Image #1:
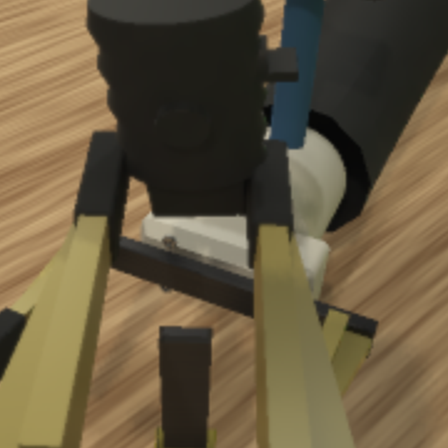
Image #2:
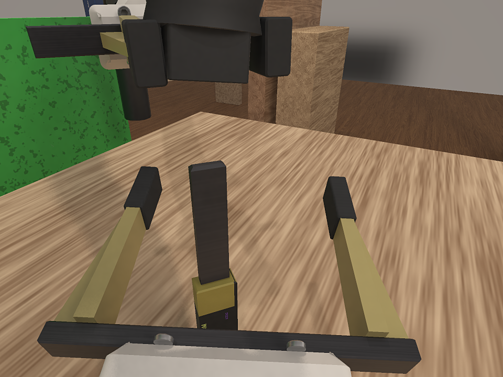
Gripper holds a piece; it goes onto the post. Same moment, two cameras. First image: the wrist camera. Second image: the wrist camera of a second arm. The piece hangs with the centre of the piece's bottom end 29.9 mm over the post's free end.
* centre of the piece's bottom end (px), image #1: (200, 195)
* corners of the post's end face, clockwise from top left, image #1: (164, 327), (207, 328), (207, 336), (163, 335)
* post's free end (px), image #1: (185, 331)

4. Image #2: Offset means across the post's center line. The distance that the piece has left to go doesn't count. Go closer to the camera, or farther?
Farther.

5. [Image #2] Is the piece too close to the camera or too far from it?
Too close
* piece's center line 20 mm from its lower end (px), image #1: (191, 130)
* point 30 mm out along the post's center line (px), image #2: (201, 70)
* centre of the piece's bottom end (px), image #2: (204, 80)
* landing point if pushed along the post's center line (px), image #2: (210, 183)
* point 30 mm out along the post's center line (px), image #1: (185, 244)
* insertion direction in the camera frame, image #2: [-0.01, 0.87, 0.49]
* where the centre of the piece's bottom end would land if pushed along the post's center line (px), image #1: (198, 283)

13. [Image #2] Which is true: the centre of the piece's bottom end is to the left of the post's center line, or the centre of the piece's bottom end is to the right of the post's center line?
right

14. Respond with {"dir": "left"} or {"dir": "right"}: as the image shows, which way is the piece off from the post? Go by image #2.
{"dir": "right"}

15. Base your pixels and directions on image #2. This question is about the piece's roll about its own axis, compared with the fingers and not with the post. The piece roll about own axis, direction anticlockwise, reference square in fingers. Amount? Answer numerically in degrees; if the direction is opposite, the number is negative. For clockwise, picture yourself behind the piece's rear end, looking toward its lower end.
0
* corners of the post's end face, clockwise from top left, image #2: (191, 164), (220, 160), (222, 162), (193, 167)
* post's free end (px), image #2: (207, 163)

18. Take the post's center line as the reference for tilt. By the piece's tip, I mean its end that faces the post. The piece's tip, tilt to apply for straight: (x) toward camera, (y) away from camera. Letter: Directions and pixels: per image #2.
y
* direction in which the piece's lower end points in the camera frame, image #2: [-0.06, 0.93, 0.35]
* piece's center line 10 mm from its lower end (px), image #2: (205, 37)
